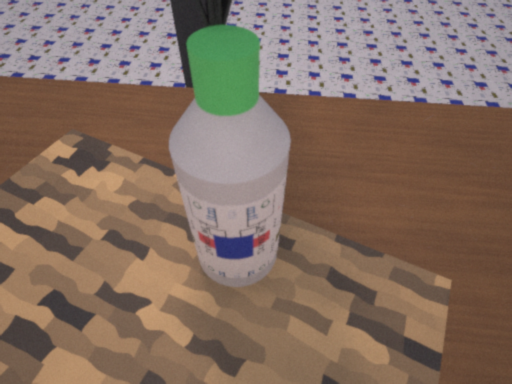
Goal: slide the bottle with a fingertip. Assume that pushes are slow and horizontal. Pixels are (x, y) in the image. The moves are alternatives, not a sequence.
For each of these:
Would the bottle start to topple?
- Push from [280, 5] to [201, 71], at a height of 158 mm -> Yes.
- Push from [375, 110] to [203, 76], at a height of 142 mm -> Yes.
